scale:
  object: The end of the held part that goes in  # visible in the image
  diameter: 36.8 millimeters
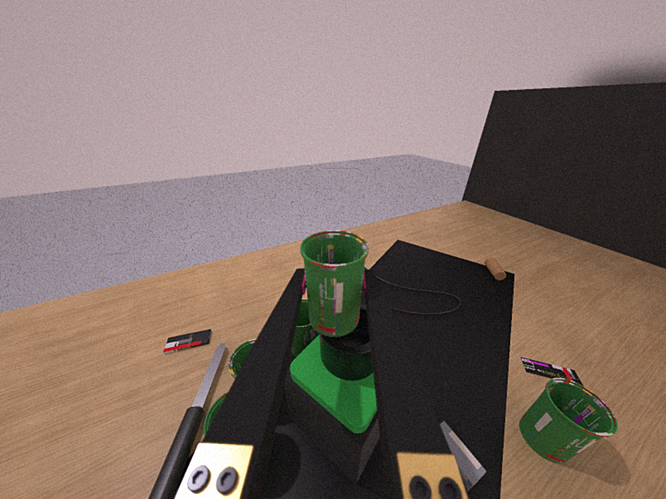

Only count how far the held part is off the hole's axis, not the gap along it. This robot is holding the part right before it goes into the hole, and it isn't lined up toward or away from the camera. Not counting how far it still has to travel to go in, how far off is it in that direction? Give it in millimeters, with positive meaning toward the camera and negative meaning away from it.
+2.2 mm
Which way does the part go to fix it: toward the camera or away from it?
Away from the camera, 2.2 mm.
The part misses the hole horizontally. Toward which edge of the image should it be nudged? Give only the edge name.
right
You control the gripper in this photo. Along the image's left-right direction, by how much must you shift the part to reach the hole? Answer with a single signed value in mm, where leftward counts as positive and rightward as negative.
-13.5 mm
